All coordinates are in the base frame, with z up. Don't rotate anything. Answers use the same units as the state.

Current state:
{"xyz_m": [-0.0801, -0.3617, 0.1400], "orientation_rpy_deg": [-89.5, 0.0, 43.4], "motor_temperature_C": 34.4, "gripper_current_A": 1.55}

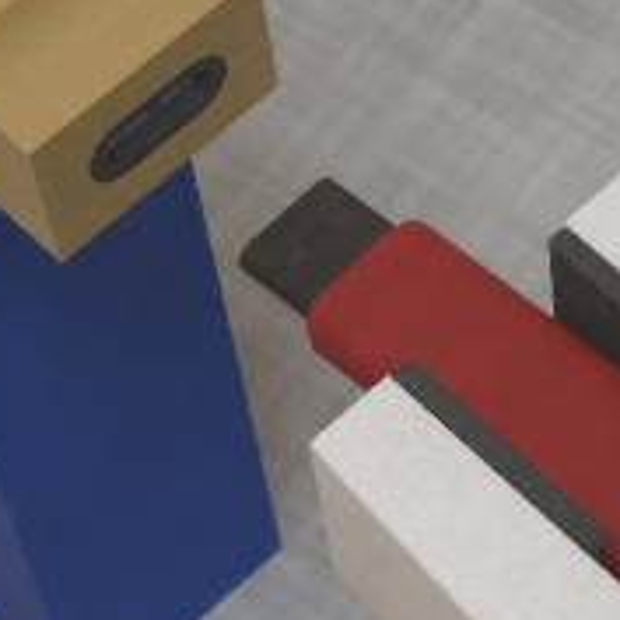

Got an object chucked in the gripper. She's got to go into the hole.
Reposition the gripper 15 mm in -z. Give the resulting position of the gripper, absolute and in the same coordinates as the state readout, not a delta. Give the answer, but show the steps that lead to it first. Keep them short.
Now at [-0.0801, -0.3617, 0.1400]
Move by [0.0000, 0.0000, -0.0150]
x: -0.0801 + 0.0000 = -0.0801
y: -0.3617 + 0.0000 = -0.3617
z: 0.1400 - 0.0150 = 0.1250
=> [-0.0801, -0.3617, 0.1250]

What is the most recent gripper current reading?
1.55 A
